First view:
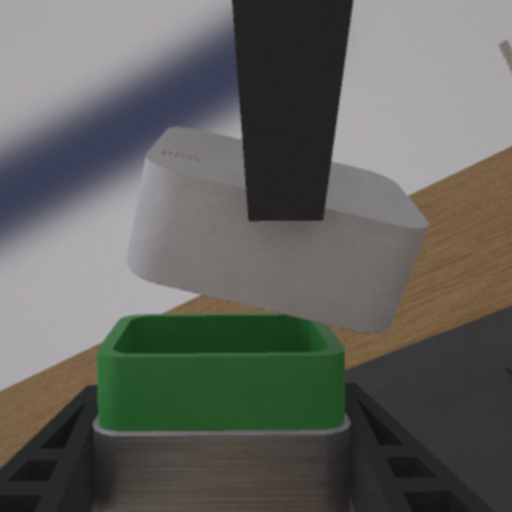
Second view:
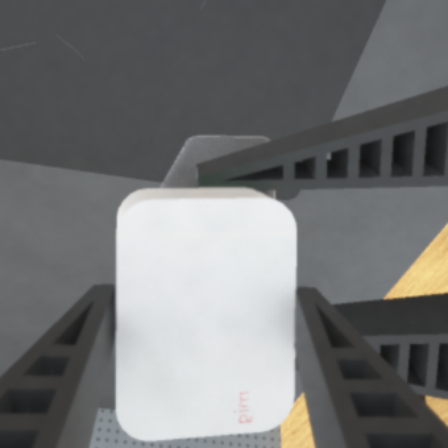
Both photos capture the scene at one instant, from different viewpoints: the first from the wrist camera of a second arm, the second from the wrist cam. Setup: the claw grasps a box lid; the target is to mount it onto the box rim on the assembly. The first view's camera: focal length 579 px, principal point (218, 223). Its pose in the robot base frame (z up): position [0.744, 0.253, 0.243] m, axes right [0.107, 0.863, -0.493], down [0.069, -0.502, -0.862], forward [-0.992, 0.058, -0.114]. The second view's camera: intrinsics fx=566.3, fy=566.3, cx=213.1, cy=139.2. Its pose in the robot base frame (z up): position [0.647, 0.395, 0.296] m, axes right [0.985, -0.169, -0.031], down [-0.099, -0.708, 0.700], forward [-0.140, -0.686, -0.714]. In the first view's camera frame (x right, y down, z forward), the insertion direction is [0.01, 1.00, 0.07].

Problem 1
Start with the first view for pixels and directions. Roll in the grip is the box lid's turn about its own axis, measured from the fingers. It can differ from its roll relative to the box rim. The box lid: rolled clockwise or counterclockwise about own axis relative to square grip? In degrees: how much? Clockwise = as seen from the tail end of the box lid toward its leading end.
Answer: 0°

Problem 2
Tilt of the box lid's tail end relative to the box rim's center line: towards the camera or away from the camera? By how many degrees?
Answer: towards, 16°

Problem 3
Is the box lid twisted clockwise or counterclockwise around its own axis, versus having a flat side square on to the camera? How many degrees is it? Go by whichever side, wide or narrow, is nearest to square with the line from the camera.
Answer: counterclockwise, 6°

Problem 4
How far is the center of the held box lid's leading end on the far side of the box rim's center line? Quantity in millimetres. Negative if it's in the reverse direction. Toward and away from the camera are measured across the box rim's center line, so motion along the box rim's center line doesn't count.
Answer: +2

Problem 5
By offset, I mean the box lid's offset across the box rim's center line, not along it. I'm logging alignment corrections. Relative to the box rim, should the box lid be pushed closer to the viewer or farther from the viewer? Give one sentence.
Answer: It should be pushed closer to the viewer.

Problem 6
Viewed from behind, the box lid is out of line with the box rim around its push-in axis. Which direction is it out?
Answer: Clockwise

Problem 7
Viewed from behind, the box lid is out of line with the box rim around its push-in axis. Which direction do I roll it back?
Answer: Counterclockwise

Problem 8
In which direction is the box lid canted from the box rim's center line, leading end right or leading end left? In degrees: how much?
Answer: left, 14°

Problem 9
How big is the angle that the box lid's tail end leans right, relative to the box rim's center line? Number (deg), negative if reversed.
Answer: +14

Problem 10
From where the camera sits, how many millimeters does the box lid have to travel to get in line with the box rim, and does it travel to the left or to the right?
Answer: 9 mm, to the left
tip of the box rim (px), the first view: (220, 331)
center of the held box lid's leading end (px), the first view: (258, 265)
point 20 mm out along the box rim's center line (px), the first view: (219, 242)
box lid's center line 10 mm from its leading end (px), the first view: (270, 224)
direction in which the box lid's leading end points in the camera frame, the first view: [-0.22, 0.91, 0.34]
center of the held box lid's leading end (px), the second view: (195, 289)
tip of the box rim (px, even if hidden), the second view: (207, 290)
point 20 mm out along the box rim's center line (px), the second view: (198, 330)
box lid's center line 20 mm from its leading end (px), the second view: (206, 314)
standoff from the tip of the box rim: 15 mm
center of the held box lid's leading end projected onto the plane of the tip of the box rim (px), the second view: (202, 263)
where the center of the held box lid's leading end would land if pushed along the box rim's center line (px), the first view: (259, 330)
